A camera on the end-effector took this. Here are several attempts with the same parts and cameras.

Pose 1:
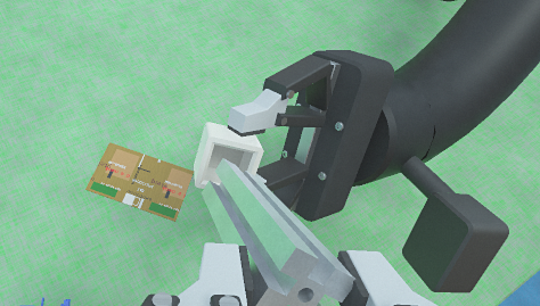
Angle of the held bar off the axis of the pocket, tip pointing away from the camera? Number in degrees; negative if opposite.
7
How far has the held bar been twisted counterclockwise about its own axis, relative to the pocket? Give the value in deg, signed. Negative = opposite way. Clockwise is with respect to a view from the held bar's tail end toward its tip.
-17
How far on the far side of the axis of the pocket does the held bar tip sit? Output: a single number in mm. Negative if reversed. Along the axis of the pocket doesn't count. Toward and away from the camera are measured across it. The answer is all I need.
2.7
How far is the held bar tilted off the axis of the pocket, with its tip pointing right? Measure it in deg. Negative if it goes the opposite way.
-8
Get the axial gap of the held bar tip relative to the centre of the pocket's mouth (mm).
13.1 mm

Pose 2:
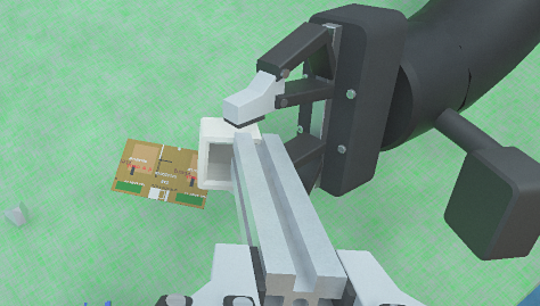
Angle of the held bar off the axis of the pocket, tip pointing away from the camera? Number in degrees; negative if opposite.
2
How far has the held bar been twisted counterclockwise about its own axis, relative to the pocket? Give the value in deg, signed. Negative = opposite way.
0
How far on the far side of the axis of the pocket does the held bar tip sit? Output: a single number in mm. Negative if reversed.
-4.4
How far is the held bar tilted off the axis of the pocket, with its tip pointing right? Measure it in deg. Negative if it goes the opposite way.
-1
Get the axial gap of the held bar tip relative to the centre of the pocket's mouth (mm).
0.8 mm
